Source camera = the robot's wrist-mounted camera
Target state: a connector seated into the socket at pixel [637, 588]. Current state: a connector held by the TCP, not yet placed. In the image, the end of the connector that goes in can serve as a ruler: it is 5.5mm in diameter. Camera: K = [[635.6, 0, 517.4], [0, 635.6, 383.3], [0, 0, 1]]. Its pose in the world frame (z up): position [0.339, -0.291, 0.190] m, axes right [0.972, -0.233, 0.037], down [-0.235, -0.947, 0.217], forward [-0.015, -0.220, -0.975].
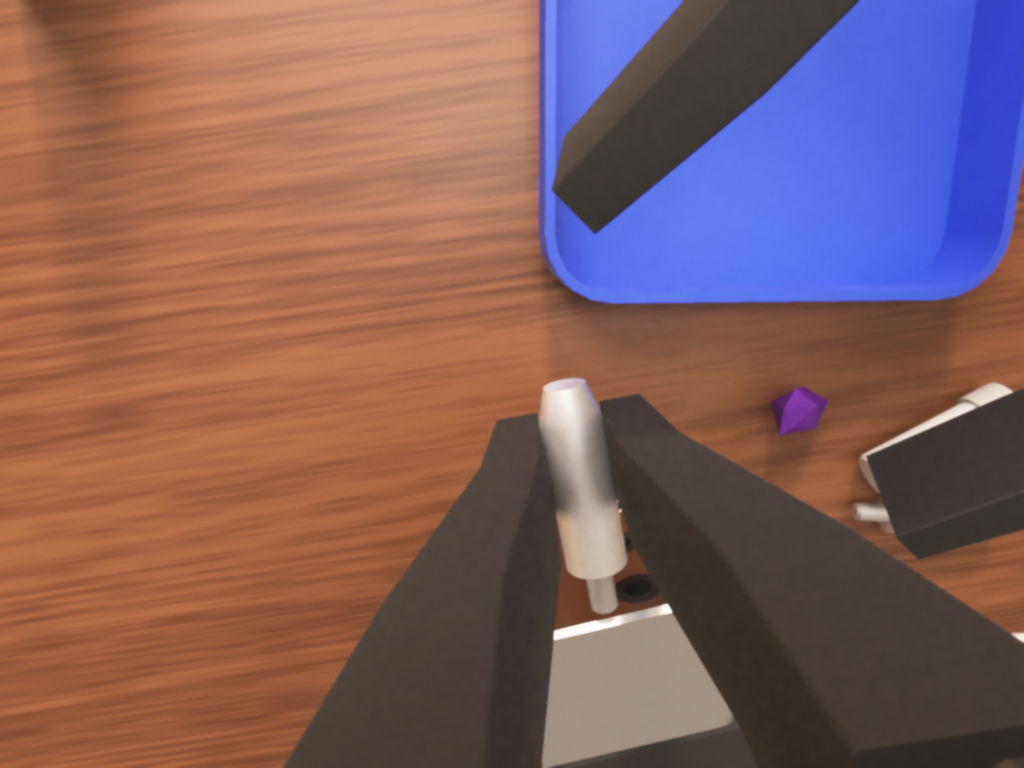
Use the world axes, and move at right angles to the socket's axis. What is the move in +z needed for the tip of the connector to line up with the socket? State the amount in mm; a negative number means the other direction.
-9
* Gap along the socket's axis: 3 mm
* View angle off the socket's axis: 58°
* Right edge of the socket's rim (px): [651, 585]

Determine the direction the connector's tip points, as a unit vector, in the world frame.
[-0.04, -1.00, -0.02]

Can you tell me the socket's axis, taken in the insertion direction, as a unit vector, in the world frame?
[0.00, -1.00, 0.00]

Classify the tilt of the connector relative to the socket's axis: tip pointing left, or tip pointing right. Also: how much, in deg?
Left, 2°

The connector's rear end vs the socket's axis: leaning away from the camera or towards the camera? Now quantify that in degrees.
Towards, 1°

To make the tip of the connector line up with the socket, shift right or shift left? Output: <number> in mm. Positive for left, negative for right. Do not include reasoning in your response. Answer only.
-8

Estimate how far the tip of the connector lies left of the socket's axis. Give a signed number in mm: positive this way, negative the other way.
8
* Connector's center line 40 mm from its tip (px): [572, 429]
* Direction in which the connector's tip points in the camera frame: [0.19, 0.95, 0.24]
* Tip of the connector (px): [605, 608]

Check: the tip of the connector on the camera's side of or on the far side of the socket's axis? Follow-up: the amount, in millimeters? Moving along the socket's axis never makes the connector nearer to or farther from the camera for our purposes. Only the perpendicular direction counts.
Camera's side, 10 mm

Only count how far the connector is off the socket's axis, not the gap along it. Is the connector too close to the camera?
Yes.
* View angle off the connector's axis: 56°
